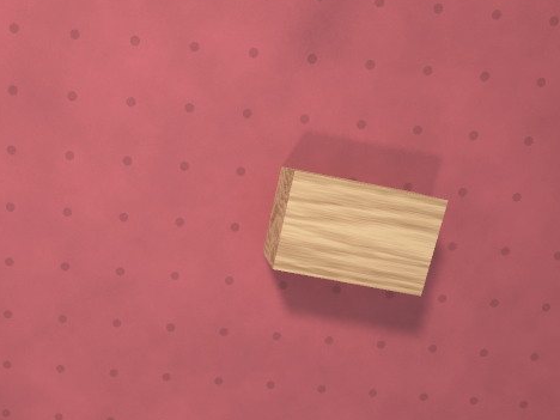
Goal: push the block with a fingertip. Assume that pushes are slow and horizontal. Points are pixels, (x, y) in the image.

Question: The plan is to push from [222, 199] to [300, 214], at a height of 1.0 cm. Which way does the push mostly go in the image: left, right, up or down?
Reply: right

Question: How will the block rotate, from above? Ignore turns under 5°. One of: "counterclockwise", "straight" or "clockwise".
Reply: straight
